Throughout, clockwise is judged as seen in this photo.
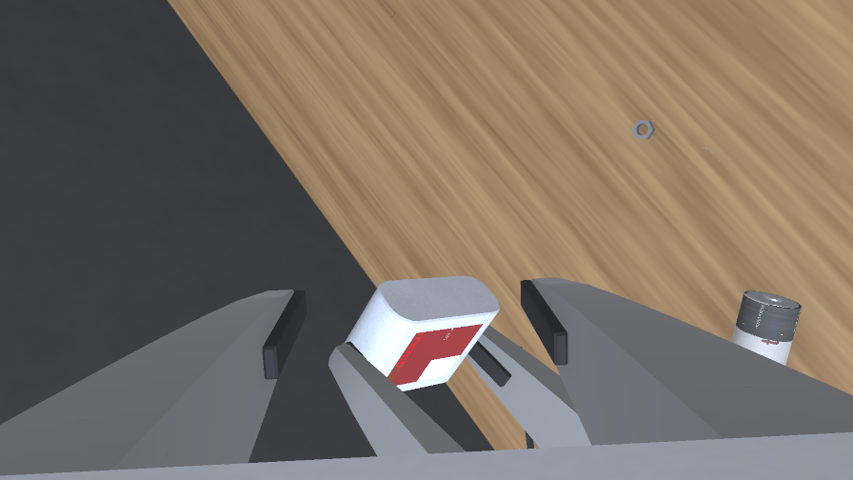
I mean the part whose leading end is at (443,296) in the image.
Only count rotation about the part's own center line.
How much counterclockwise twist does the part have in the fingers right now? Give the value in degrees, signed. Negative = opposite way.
-12
